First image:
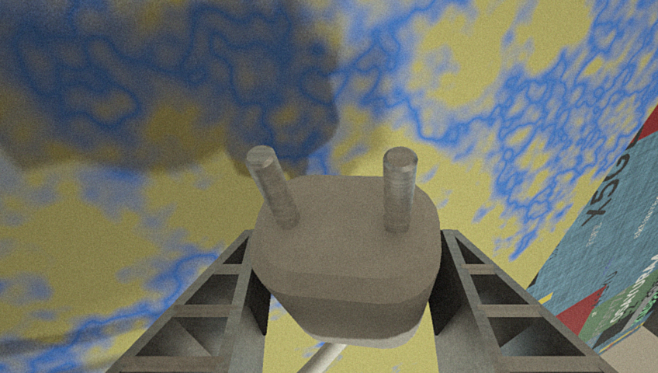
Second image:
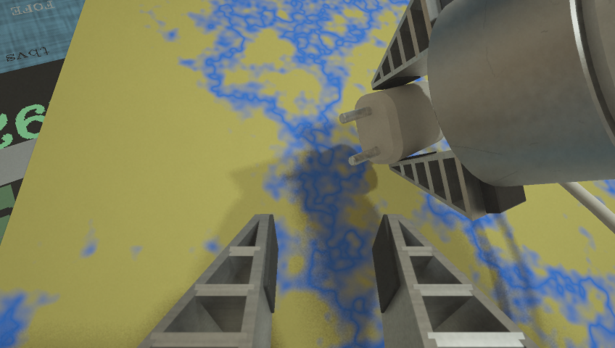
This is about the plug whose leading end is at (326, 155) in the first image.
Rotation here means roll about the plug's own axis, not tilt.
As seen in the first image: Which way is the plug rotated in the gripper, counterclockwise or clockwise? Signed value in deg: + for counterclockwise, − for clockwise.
-8

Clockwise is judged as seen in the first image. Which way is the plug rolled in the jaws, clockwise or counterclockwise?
Clockwise

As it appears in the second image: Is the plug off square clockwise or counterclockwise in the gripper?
Clockwise
